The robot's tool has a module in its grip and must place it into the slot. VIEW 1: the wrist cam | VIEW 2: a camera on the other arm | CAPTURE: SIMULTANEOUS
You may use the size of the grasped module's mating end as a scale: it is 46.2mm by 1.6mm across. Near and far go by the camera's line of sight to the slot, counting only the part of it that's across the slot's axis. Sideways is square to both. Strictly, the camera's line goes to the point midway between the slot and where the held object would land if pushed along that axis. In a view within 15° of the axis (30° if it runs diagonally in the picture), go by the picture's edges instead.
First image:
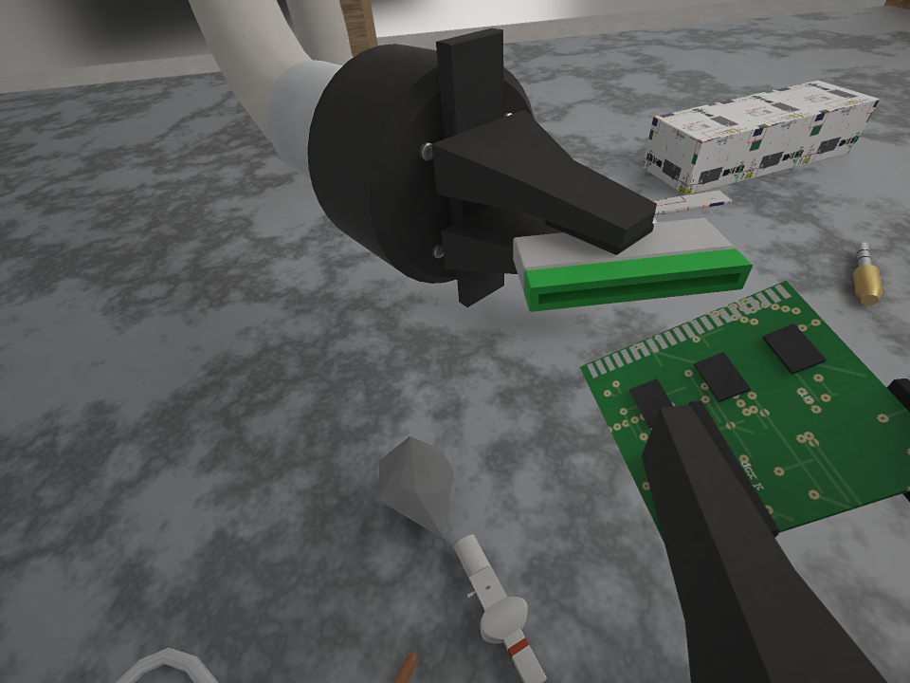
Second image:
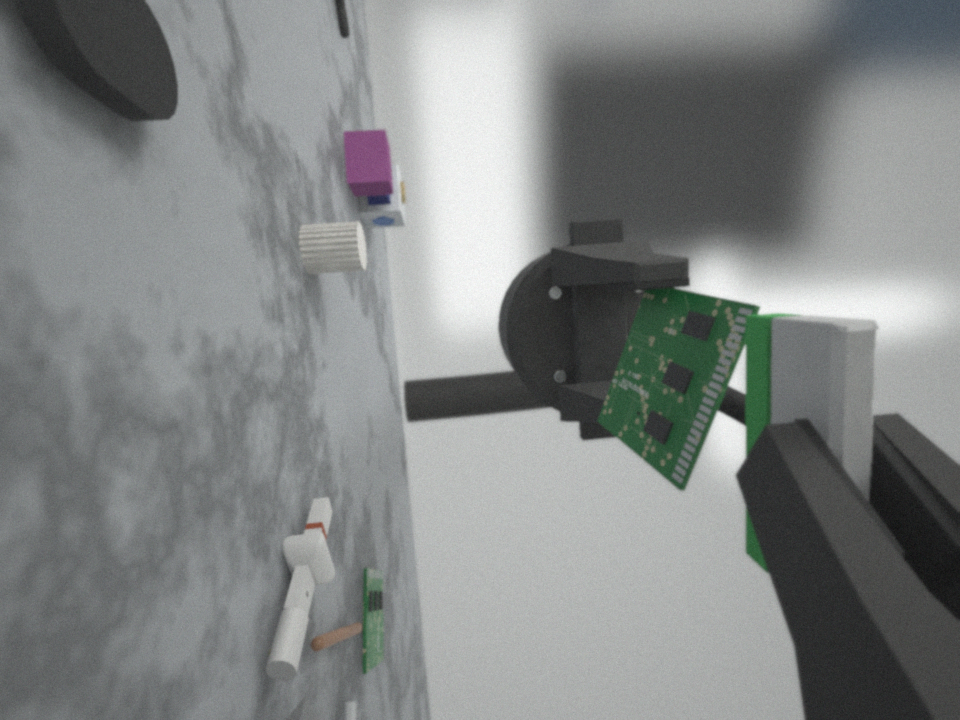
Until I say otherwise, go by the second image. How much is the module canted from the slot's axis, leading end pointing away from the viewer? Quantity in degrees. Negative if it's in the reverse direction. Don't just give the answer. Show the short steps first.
Leading end at [719, 402]
30 mm back along its center line: [646, 365]
If it were straight, that would be at [665, 378]
The difference has a component of 23.8 px toward the viewer
At about 3.31 px/mm, that's 23.8 / 3.31 = 7.2 mm
Its rear end leans asin(7.2 / 30) = 14° that way, so its leading end points away from the viewer
Answer: +14

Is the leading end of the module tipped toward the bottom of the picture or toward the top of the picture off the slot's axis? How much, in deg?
Down, 2°

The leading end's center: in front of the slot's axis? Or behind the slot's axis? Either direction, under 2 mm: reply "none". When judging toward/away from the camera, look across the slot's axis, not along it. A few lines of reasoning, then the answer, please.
Leading end at [719, 402], slot at [762, 437]
Gap along the axis ≈ 10.8 mm
Pushed straight in, it lands at [746, 414]
Its miss has a component of 24.9 px toward the viewer
Scale that way ≈ 4.53 px/mm
Offset = 24.9 / 4.53 = 5.5 mm
Answer: In front

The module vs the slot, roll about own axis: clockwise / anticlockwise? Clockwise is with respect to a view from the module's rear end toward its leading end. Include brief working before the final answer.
Across its leading end, its midline runs from [683, 489] to [758, 307]
Matched to the slot, that would run from [711, 488] to [727, 304]
So it's rolled about 21° anticlockwise
Answer: Anticlockwise

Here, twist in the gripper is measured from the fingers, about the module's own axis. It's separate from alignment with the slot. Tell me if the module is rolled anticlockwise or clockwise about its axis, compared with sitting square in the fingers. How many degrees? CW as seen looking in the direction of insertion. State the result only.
Anticlockwise, 20°

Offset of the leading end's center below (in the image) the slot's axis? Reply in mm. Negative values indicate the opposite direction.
-3.0

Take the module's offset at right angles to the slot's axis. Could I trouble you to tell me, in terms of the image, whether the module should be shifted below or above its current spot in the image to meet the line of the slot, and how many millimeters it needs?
Below, 3.0 mm
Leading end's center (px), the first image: [678, 326]
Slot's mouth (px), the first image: [639, 288]
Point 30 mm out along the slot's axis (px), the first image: [699, 384]
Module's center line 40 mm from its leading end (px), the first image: [800, 506]
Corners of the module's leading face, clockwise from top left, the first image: [581, 365], [783, 280], [782, 285], [582, 368]
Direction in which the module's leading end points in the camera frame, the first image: [-0.24, -0.78, 0.58]
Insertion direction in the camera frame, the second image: [0.04, 0.14, -0.99]
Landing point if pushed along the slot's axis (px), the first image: [658, 297]
